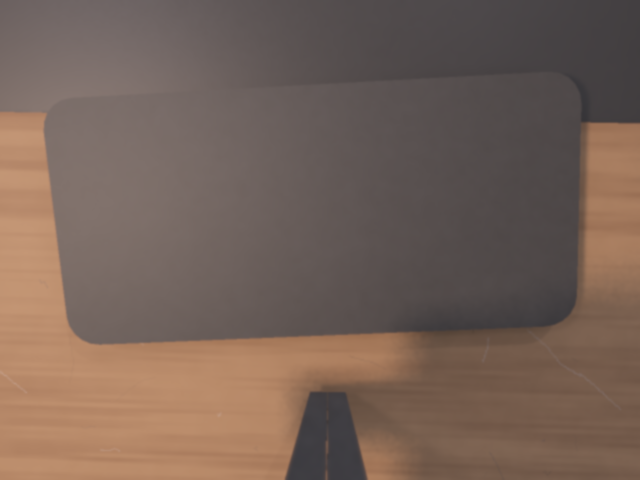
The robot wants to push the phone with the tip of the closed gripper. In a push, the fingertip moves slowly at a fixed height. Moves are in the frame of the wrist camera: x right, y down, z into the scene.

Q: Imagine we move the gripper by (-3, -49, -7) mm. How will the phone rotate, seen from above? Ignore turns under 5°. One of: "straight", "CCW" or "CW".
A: straight
